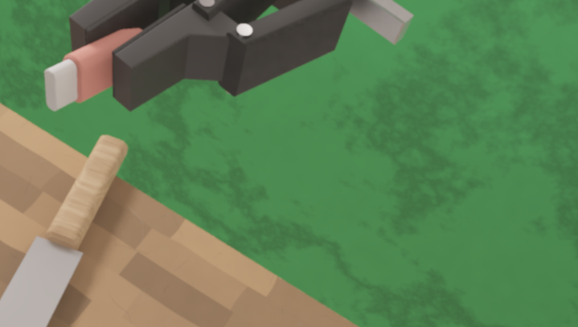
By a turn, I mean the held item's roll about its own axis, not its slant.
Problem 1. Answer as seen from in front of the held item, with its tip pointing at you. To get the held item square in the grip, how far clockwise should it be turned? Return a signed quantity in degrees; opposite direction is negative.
11
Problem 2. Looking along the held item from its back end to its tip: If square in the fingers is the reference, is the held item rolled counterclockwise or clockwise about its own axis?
Clockwise
